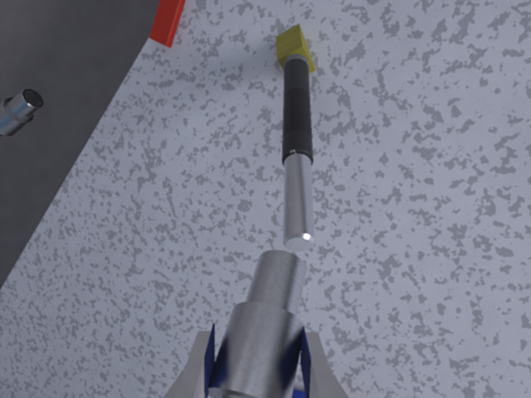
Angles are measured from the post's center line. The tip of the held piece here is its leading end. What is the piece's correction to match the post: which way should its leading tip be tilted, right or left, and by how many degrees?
Left, 12 degrees

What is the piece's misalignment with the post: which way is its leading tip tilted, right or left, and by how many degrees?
Right, 12 degrees

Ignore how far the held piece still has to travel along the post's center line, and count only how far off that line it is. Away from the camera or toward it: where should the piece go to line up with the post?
Away from it

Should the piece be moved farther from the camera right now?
Yes

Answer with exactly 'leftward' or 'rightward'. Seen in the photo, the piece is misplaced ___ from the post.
leftward
